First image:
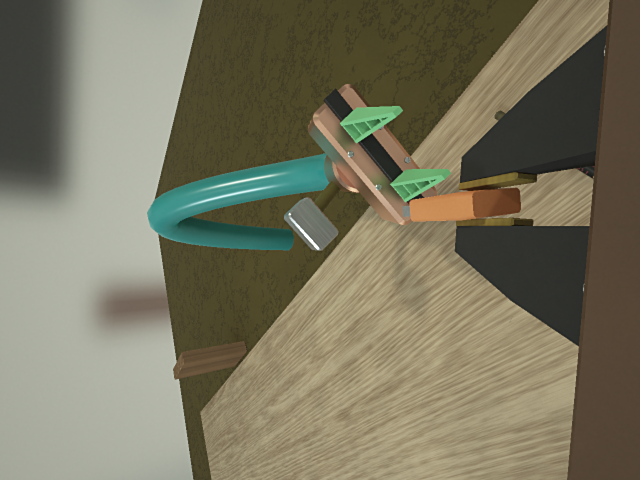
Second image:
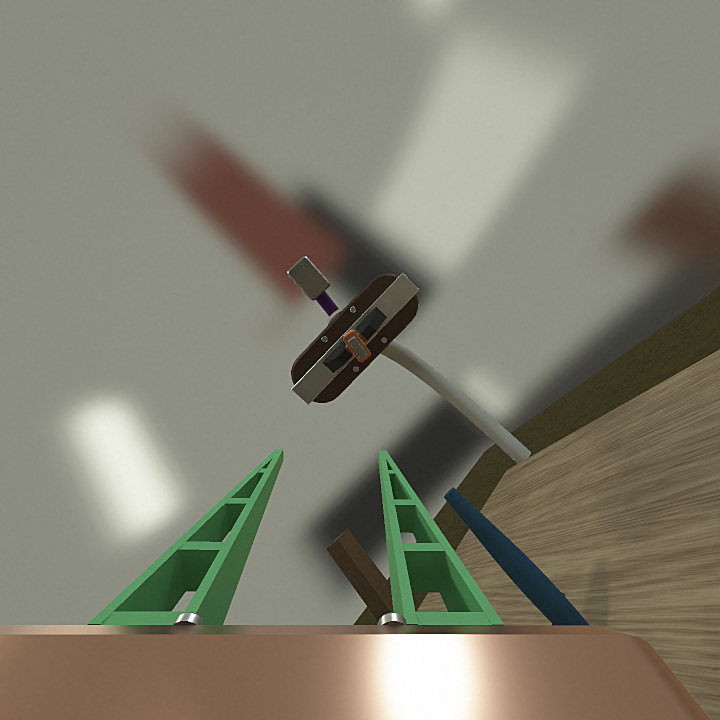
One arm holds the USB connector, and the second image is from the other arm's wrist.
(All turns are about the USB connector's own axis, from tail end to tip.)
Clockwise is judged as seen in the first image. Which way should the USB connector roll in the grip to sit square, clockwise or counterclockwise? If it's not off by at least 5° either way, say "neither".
clockwise

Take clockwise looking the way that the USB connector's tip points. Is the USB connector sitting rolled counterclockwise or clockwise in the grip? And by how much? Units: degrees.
counterclockwise, 9.7°

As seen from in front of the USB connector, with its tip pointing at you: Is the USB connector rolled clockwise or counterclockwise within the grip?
clockwise

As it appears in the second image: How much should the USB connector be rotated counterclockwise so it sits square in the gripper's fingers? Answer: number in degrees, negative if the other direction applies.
9.7

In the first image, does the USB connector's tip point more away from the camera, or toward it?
away
